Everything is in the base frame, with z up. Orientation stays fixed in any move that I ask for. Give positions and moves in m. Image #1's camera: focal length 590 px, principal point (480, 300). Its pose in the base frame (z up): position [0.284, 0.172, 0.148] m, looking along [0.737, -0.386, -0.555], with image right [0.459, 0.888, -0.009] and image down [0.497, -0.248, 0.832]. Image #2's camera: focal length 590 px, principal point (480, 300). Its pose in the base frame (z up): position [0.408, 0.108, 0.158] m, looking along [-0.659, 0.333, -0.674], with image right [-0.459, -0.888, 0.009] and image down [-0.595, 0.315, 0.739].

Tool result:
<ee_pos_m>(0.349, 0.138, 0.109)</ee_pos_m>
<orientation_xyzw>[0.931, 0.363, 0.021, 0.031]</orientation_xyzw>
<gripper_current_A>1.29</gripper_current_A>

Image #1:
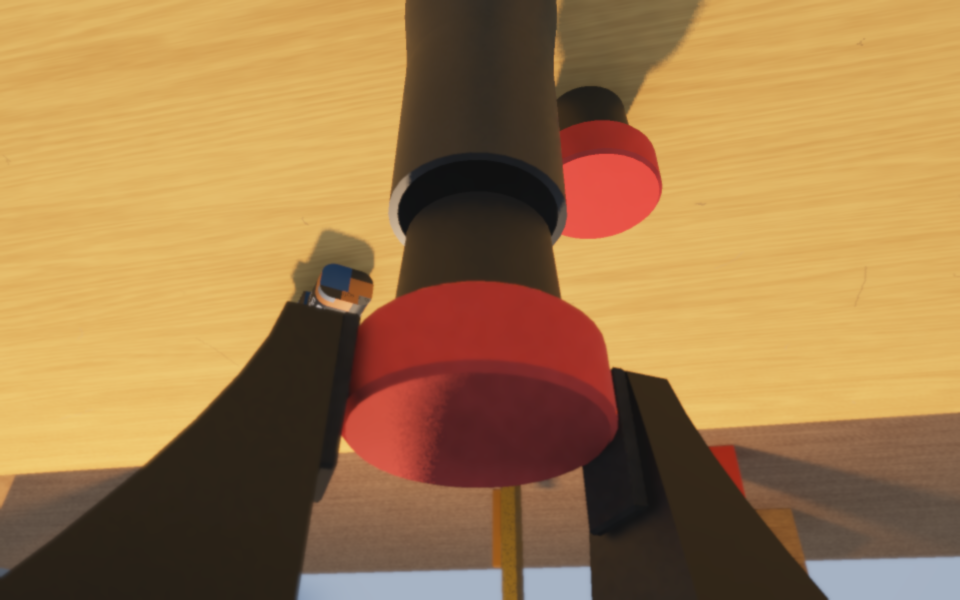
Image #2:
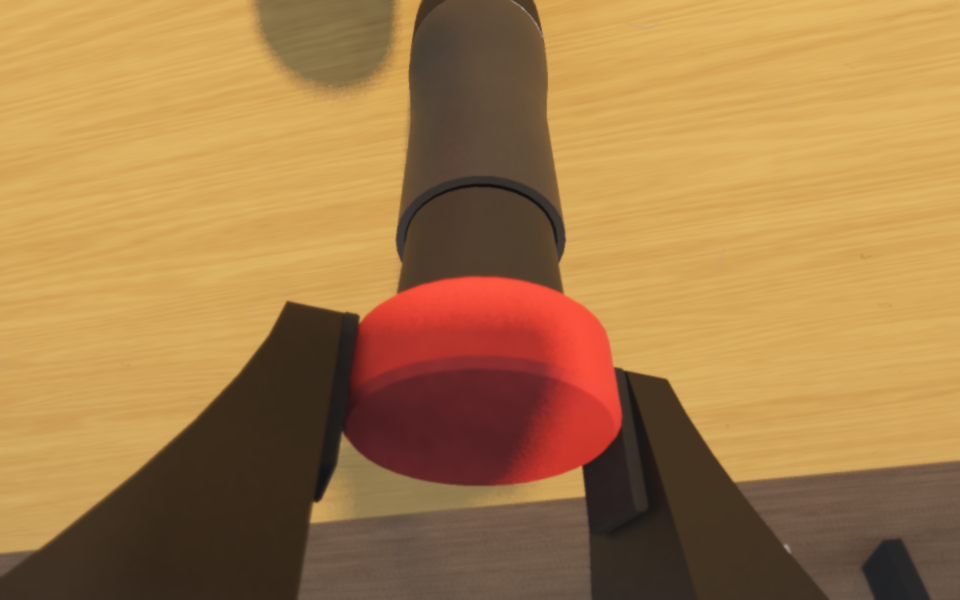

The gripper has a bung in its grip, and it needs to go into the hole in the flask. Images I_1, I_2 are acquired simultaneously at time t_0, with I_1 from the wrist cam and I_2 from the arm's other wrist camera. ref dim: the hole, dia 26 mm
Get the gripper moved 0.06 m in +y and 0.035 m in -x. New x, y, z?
(0.314, 0.198, 0.109)

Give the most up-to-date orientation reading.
[0.931, 0.363, 0.021, 0.031]

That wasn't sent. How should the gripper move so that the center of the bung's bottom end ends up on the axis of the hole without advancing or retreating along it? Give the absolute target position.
(0.346, 0.139, 0.109)
